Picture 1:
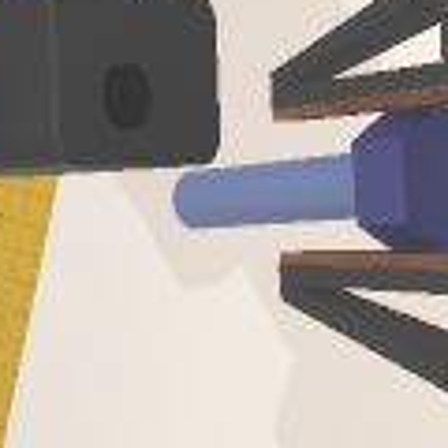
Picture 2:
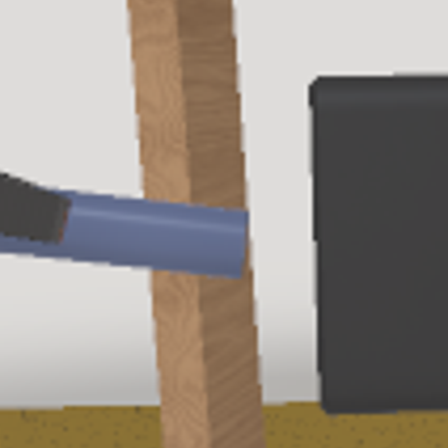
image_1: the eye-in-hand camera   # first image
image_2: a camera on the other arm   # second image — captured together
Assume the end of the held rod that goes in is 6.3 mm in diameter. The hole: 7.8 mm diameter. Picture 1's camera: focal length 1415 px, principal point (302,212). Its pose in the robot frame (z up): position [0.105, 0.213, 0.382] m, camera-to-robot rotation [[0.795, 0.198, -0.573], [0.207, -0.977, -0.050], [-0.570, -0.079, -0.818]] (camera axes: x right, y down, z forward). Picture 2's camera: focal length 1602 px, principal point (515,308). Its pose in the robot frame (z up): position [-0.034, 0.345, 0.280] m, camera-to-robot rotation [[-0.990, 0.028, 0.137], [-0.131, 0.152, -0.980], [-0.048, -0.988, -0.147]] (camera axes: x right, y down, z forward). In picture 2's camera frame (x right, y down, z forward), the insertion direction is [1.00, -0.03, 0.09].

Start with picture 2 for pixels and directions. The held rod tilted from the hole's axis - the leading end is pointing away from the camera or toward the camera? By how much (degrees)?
away, 2 degrees
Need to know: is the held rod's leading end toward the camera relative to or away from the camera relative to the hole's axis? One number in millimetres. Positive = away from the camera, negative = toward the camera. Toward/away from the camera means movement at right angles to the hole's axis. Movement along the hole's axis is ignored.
11.4
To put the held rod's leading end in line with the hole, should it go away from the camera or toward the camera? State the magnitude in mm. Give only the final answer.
toward, 11.4 mm
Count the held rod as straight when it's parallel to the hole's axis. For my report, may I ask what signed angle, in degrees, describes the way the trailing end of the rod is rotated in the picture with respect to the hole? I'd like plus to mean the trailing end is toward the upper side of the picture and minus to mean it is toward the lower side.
+8°
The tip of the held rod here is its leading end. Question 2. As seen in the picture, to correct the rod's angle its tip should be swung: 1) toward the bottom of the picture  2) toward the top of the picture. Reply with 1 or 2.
2
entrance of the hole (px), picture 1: (127,96)
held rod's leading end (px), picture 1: (195,200)
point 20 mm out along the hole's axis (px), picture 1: (274,81)
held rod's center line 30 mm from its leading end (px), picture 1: (410,180)
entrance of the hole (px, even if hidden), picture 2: (317,216)
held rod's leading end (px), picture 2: (244,245)
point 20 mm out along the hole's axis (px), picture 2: (76,222)
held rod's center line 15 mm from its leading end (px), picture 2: (77,226)
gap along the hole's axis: 7.0 mm
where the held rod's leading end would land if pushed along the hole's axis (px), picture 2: (322,243)
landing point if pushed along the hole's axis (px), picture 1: (146,202)
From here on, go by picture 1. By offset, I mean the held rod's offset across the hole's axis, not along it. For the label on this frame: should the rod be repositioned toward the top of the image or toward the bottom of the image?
Top
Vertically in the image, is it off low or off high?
Low
